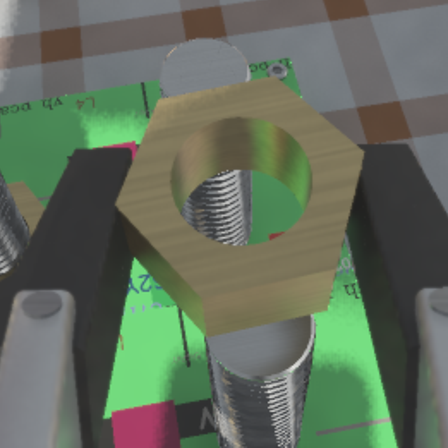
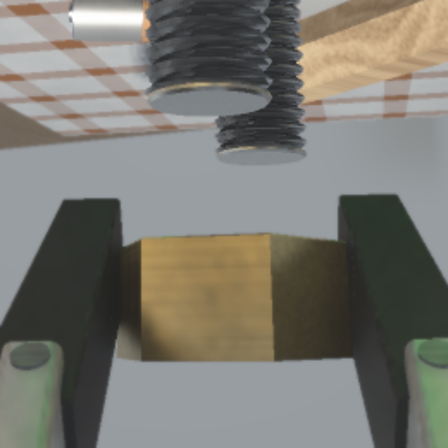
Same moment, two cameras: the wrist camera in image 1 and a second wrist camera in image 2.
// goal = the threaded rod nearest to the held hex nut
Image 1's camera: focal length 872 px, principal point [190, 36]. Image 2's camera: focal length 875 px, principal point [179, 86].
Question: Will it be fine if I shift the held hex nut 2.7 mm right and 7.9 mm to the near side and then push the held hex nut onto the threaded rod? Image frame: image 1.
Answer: Yes. It's already straight, so go ahead.
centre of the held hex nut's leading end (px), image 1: [242, 226]
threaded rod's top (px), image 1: [259, 322]
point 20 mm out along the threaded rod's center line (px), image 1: [259, 276]
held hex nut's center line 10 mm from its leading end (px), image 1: [241, 199]
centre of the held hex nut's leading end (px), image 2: [229, 244]
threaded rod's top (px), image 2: [208, 104]
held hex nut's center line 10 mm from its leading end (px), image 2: [230, 310]
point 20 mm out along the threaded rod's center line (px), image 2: [211, 235]
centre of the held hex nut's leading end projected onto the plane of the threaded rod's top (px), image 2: [225, 114]
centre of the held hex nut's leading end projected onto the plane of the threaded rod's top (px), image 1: [243, 278]
